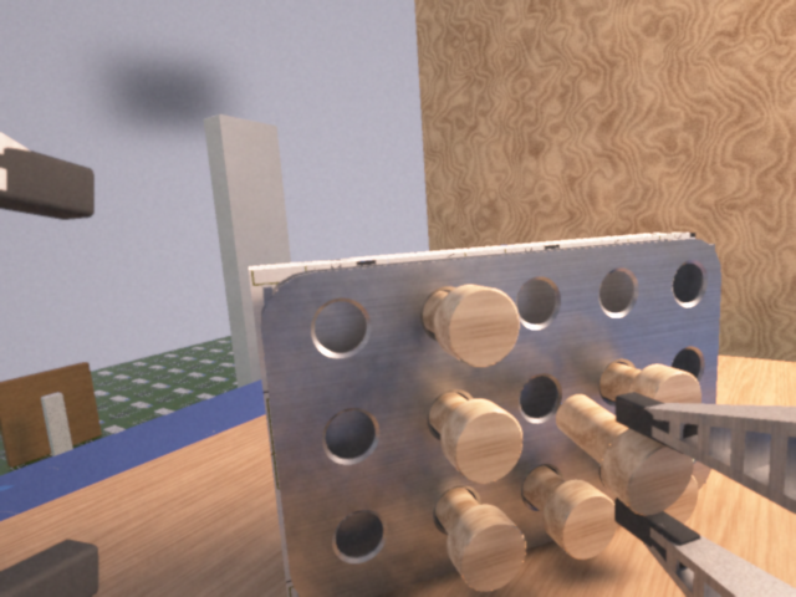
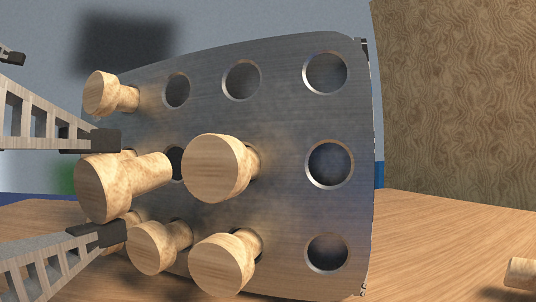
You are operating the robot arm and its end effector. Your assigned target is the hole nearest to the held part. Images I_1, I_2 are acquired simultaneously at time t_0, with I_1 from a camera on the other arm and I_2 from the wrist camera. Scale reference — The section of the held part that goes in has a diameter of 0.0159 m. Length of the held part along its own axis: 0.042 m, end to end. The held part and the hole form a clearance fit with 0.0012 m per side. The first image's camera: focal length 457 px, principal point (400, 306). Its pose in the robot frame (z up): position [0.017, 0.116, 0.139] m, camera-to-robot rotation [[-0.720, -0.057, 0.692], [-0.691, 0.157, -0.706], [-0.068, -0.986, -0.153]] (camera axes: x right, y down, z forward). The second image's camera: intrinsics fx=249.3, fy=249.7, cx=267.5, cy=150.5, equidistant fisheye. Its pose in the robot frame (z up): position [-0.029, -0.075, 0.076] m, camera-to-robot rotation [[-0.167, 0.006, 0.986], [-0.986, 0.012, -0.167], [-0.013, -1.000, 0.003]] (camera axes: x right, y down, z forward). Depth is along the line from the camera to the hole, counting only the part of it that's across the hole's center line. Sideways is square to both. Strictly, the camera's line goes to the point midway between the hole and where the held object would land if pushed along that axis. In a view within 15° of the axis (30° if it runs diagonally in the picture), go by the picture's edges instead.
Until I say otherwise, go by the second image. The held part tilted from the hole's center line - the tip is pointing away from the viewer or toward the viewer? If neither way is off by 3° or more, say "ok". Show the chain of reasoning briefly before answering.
Tip at (162, 167)
30 mm back along its center line: (112, 184)
If it were straight, that would be at (111, 172)
The difference has a component of 1.1 px away from the viewer
At about 1.42 px/mm, that's 1.1 / 1.42 = 0.8 mm
Its rear end leans asin(0.8 / 30) = 2° that way, so its tip points toward the viewer
Answer: ok

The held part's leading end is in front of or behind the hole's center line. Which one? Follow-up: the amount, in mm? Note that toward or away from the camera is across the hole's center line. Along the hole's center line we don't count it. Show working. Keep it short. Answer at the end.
The second image: tip at (162, 167), hole at (174, 163)
The first image: tip at (571, 411), hole at (540, 398)
Let g be the gap along the axis, d the offset away from the second image's camera, and s the offset downward in the second image
s ≈ 1.7 mm
In the second image it looks 6.3 mm out along the axis: 0.64 g + 0.77 d - 0.01 s = 6.3
In the first image it looks 11.8 mm out along the axis: 0.64 g - 0.61 d + 0.47 s = 11.8
Solving: g = 14.0 mm, d = -3.4 mm
Answer: In front, 3.4 mm

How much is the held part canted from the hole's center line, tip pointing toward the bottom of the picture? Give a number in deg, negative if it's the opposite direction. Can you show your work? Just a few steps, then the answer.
Tip at (162, 167)
30 mm back along its center line: (112, 184)
If it were straight, that would be at (111, 172)
The difference has a component of 12.3 px toward the bottom of the picture
At about 2.62 px/mm, that's 12.3 / 2.62 = 4.7 mm
Its rear end leans asin(4.7 / 30) = 9° that way, so its tip points toward the top of the picture
Answer: -9
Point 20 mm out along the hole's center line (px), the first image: (573, 415)
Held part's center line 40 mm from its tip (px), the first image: (657, 477)
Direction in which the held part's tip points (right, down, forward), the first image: [-0.31, -0.28, 0.91]
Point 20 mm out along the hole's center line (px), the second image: (147, 165)
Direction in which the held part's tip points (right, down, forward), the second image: [0.32, -0.16, 0.93]
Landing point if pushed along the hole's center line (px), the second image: (179, 166)
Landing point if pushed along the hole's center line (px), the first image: (548, 400)

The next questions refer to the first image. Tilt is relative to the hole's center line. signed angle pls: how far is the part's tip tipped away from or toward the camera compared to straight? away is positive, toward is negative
-4°
